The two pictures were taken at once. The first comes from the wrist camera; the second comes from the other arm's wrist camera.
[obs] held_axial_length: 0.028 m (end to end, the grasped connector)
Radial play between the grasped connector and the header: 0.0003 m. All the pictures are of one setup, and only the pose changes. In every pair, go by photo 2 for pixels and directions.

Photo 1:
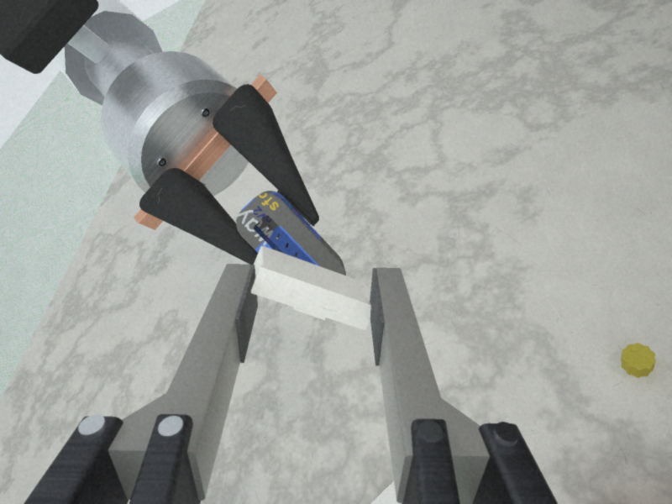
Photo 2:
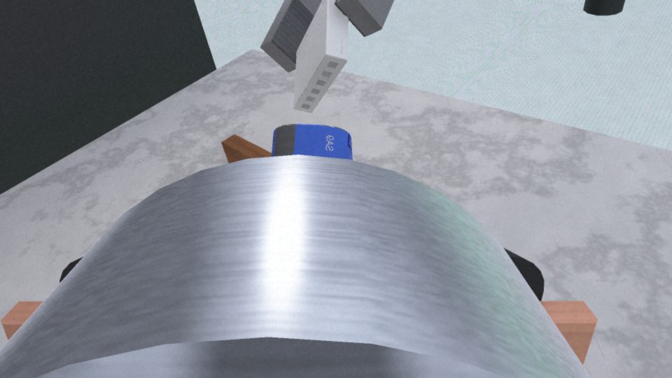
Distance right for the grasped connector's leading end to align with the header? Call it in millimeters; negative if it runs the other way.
3.4
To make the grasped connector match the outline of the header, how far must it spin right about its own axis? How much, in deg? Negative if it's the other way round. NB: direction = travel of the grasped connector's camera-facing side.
-25
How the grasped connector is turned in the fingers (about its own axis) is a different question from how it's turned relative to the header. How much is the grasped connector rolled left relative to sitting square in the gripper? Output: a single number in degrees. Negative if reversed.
22

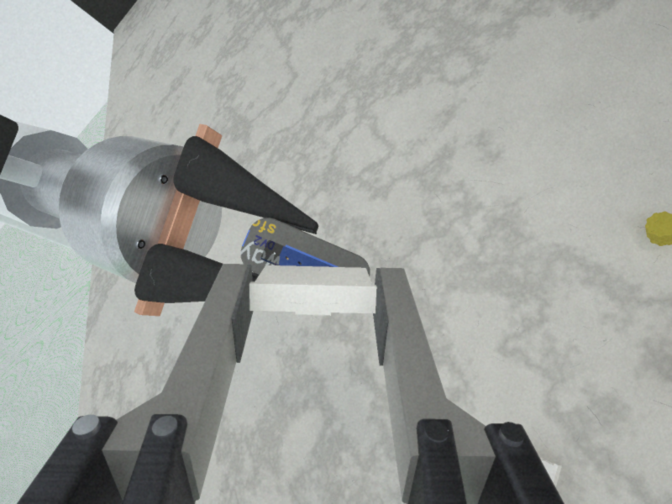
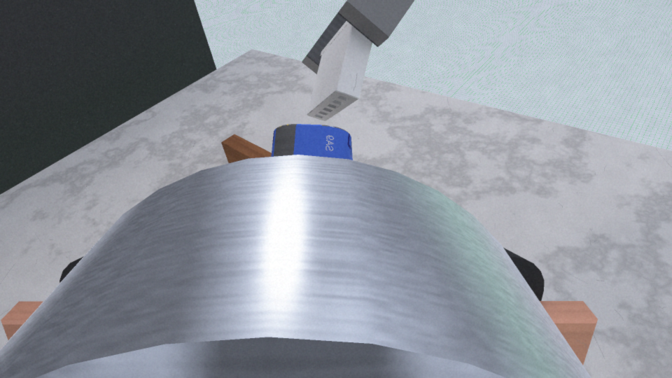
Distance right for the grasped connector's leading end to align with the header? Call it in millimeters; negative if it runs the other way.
-1.6
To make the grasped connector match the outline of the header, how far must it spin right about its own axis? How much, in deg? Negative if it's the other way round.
-22
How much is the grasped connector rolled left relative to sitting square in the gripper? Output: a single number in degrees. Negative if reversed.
0

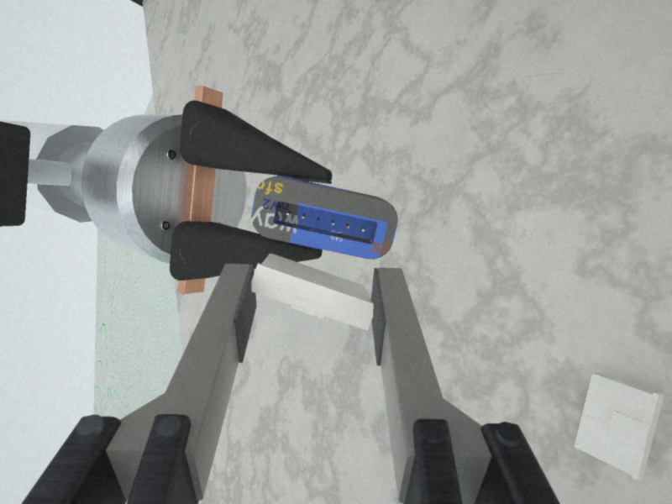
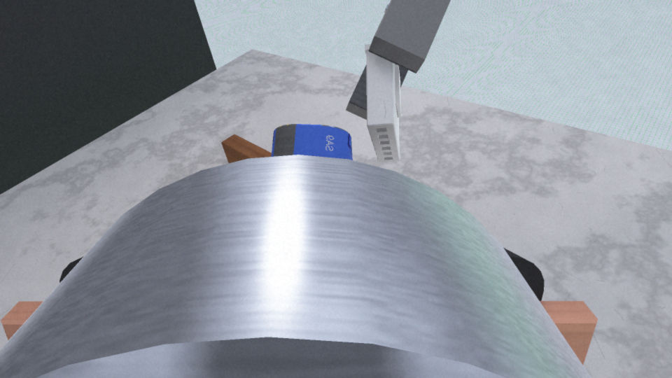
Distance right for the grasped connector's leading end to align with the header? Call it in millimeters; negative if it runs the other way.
-21.9
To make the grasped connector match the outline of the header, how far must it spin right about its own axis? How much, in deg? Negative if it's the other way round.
8
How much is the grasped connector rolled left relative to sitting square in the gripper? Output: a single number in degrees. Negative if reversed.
18

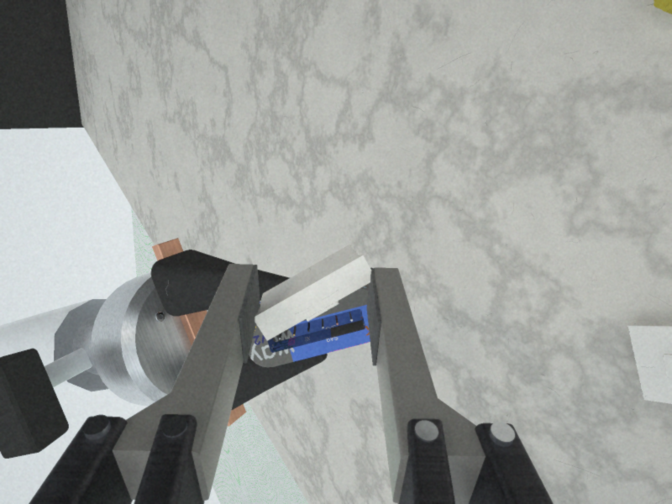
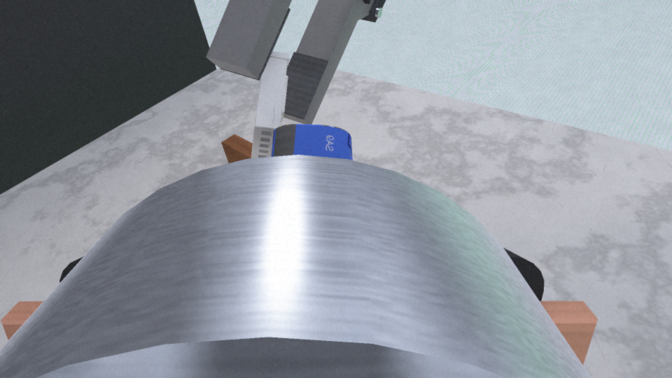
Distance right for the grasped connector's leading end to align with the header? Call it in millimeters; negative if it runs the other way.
21.0
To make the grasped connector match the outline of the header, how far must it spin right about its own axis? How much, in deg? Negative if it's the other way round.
-15
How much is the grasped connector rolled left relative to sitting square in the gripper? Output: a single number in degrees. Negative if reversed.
-31

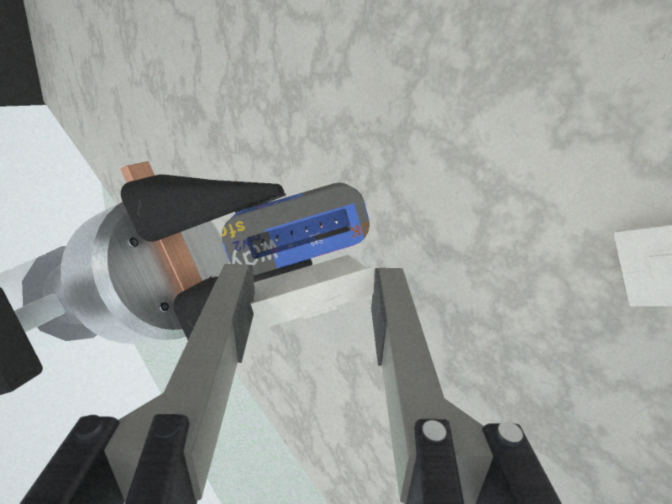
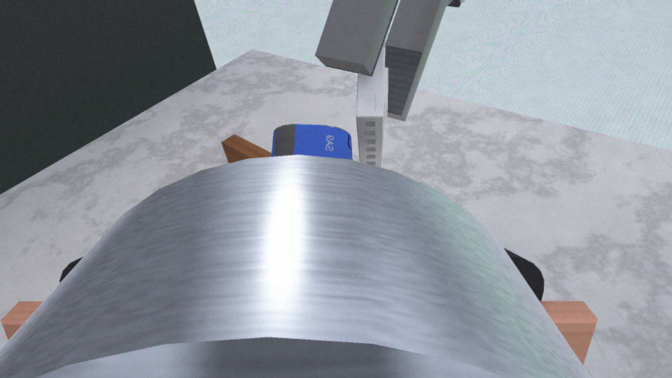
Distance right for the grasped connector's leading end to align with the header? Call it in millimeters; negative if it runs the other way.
-16.5
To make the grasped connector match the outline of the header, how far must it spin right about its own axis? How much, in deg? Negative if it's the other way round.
2
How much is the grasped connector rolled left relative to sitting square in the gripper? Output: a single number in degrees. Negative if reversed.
-16

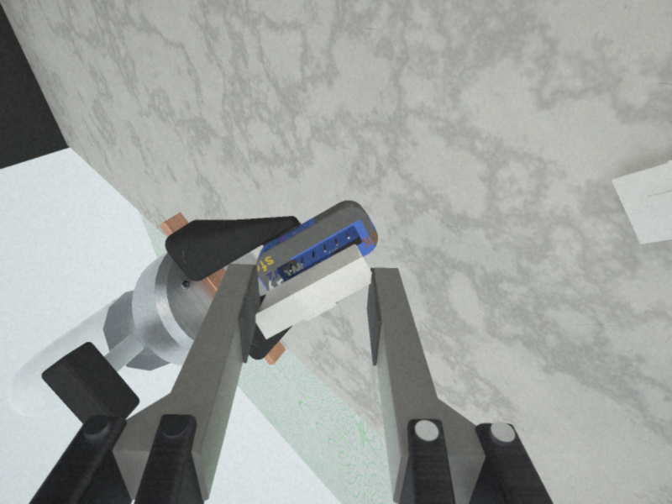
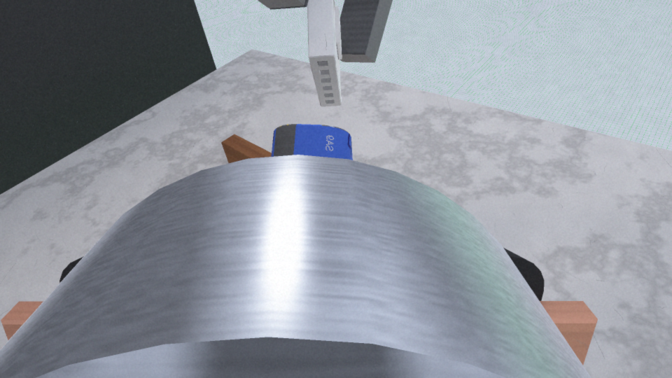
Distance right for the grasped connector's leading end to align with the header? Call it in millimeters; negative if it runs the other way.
0.2
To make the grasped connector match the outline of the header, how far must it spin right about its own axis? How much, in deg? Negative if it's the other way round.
1
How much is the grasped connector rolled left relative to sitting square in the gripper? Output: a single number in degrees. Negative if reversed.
-31
